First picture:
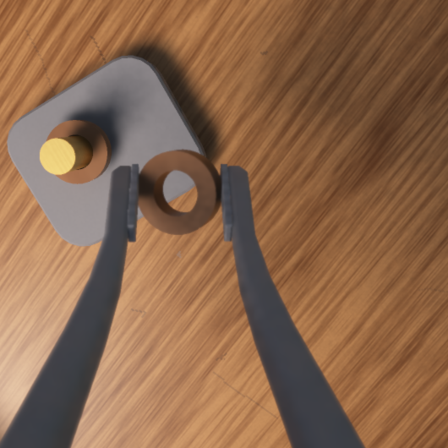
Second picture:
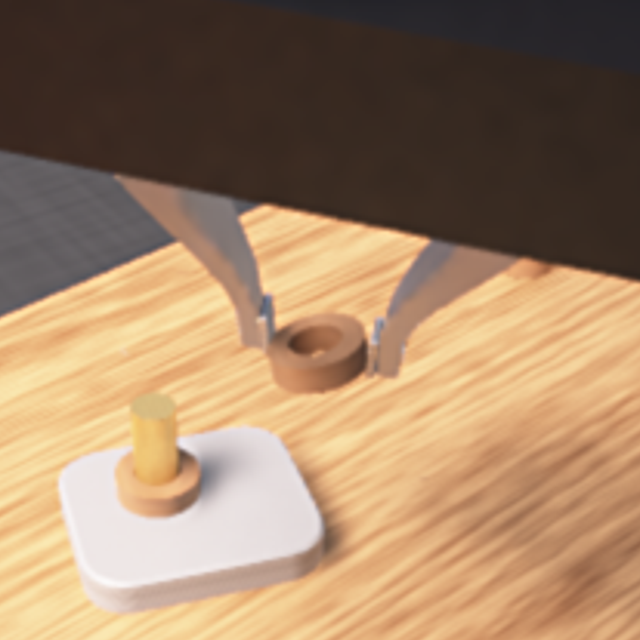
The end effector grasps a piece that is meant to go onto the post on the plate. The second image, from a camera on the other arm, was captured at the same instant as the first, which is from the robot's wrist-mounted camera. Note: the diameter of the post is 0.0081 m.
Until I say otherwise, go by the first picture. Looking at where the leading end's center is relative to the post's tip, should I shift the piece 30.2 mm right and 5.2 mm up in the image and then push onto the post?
Not yet. That move goes the wrong way. Swing the piece's rear end 13° right, pivoting on its leading end. Move the piece 30.2 mm left and 5.2 mm up in the image. Then guide it straight on.
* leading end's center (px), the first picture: (183, 190)
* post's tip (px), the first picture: (57, 156)
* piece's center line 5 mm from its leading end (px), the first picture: (175, 193)
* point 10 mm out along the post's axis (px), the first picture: (42, 160)
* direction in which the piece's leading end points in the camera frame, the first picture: [0.29, -0.18, 0.94]
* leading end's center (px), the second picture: (321, 366)
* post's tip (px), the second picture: (153, 406)
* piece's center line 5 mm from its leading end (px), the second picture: (315, 340)
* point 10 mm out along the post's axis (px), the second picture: (150, 359)
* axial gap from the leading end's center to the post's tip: 16.9 mm
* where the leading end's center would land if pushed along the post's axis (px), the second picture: (317, 449)
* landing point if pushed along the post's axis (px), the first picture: (191, 180)

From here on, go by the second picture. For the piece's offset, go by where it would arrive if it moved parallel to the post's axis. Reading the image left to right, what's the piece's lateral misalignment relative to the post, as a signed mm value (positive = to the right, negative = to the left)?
+28.0 mm

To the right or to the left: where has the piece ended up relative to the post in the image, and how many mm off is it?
To the right, 28.0 mm
